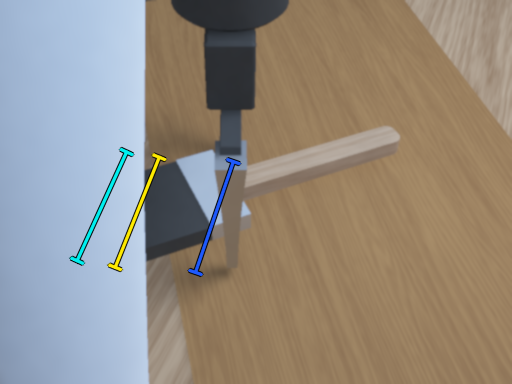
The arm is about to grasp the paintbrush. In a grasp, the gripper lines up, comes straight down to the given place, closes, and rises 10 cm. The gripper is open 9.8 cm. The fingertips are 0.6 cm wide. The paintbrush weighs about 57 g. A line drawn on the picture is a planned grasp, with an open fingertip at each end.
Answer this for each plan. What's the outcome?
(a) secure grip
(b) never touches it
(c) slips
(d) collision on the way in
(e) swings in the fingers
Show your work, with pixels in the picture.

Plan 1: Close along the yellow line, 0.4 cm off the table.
Open fingertips: (115, 267) and (159, 157)
Way in: clear.
The fingers overlap it by 0.8 cm from their tips.
They meet a corner or a slope.
That's too steep for friction to hold.
Answer: c
